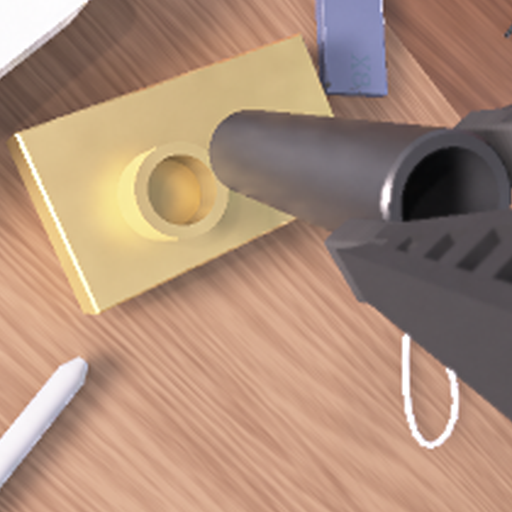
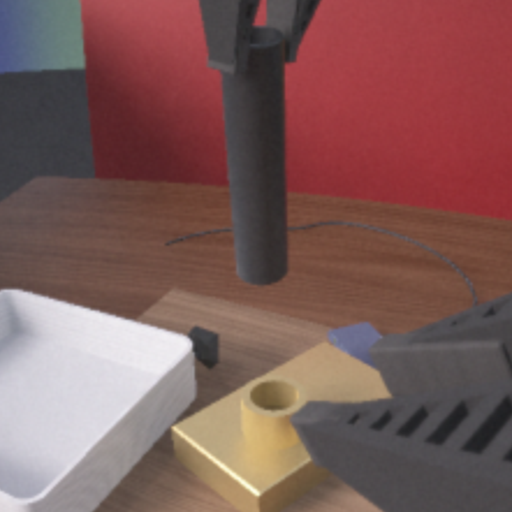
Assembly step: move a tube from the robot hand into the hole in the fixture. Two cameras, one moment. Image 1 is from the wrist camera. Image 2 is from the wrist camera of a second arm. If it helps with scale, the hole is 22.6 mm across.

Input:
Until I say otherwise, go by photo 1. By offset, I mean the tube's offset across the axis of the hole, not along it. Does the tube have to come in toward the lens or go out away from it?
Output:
out
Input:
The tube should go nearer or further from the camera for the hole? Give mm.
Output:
Further, 2 mm.
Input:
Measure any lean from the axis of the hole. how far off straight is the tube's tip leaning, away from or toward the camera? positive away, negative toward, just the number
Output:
+9°
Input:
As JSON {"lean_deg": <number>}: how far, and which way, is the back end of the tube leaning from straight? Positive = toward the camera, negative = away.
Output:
{"lean_deg": 9}
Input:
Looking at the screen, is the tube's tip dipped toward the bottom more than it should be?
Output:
No
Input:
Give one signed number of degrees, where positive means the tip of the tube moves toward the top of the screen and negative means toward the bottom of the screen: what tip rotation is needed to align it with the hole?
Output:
-9
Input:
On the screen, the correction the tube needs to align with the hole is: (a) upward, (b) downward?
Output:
(b) downward
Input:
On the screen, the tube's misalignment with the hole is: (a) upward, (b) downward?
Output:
(a) upward
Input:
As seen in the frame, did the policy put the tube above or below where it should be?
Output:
Above
